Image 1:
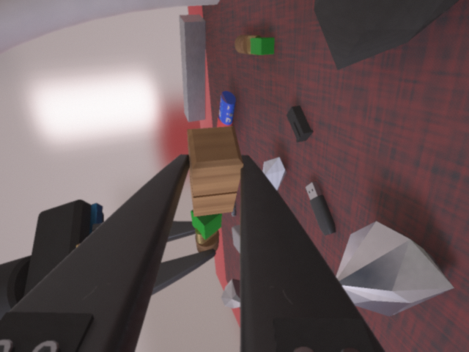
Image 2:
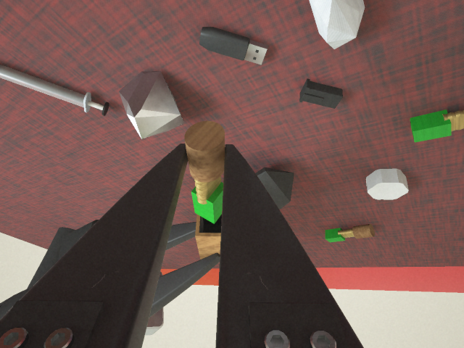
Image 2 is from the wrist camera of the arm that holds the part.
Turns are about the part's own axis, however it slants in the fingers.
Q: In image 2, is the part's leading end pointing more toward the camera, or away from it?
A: away
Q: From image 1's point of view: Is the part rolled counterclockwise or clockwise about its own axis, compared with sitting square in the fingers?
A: counterclockwise
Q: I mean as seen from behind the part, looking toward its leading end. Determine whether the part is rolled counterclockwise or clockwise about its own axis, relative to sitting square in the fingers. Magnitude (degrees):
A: 31° clockwise
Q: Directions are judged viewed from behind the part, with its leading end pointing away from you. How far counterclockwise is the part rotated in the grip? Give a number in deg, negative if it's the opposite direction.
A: -31
